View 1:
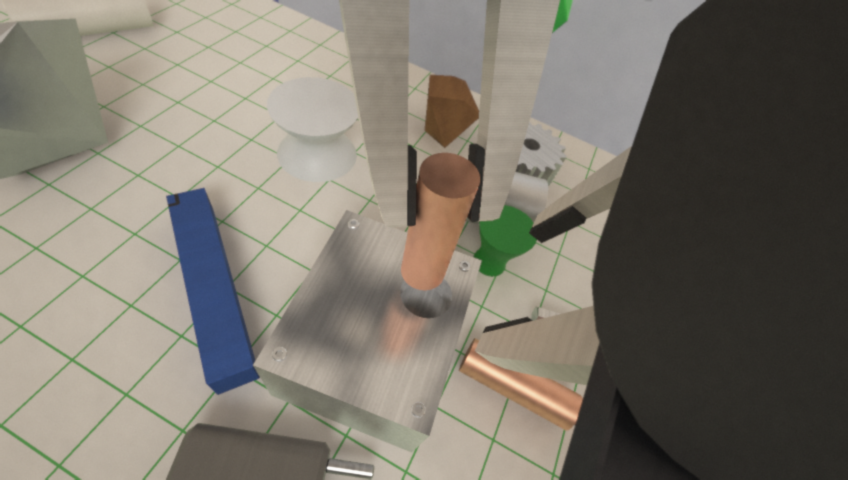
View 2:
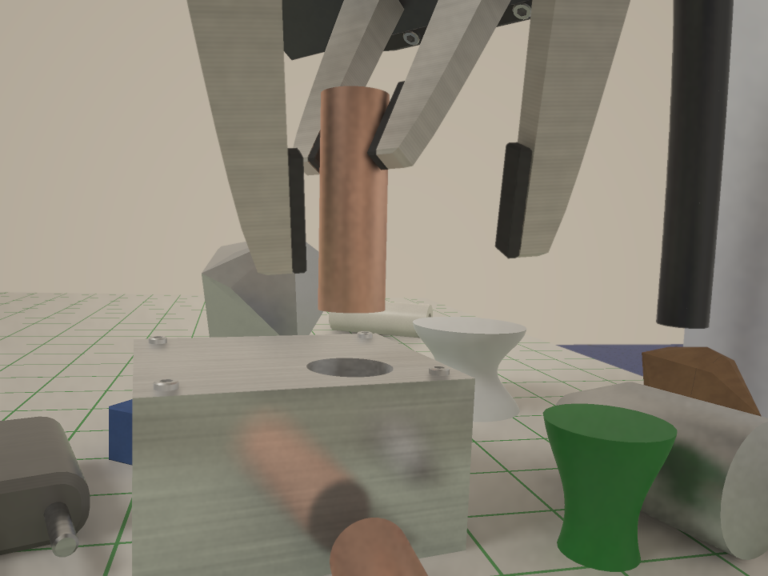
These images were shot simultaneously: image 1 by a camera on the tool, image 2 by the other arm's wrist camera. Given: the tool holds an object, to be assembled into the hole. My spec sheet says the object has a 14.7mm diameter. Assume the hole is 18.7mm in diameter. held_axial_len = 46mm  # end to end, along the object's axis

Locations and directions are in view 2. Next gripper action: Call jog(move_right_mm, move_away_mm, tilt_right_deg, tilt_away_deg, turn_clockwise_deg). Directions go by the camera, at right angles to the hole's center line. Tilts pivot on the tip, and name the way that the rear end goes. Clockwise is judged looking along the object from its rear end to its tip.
jog(0.1, -4.0, 1, -1, 0)
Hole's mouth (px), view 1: [426, 293]
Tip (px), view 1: [423, 270]
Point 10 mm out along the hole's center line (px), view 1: [431, 280]
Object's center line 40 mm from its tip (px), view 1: [445, 191]
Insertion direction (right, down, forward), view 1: [-0.17, 0.56, 0.81]
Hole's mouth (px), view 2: [350, 366]
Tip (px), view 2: [351, 309]
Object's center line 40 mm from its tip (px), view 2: [354, 124]
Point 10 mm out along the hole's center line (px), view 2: [351, 320]
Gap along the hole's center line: 11.9 mm
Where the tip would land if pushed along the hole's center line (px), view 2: [349, 363]
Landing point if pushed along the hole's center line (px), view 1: [417, 287]

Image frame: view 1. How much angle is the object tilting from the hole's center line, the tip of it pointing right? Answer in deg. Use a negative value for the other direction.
1

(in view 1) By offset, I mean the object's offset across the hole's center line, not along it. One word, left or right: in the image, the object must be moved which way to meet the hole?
right
